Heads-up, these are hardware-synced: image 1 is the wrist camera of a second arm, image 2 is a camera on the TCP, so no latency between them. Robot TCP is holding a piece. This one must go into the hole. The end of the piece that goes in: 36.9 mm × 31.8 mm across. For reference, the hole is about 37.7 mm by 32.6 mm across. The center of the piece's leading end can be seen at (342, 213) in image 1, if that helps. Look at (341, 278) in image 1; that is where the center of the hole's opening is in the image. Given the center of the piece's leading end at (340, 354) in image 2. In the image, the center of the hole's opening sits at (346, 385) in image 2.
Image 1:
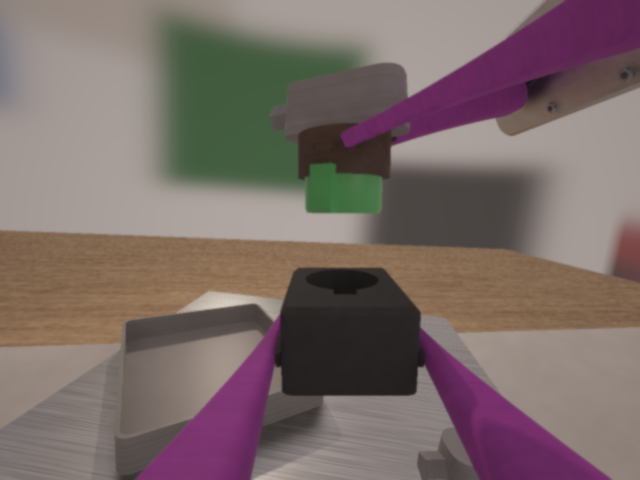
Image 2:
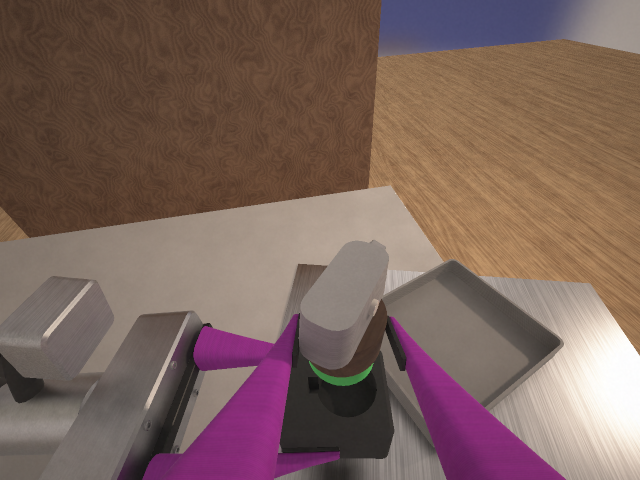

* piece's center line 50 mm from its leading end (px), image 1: (344, 89)
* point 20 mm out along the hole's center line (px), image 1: (342, 234)
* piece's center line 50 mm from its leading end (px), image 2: (348, 282)
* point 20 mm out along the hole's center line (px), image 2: (347, 365)
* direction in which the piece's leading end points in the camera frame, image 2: [-0.02, 0.79, 0.62]
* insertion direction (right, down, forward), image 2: [0.04, 0.79, 0.61]
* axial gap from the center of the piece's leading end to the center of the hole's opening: 29 mm
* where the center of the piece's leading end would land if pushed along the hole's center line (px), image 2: (340, 384)
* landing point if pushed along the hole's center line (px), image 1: (342, 280)
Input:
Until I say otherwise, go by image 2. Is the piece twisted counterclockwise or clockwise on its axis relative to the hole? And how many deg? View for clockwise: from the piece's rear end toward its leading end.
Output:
clockwise, 27°
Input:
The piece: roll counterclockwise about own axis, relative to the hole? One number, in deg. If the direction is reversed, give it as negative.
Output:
-27
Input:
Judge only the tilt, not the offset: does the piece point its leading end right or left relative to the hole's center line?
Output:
left
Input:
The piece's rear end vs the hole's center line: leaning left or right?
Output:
right
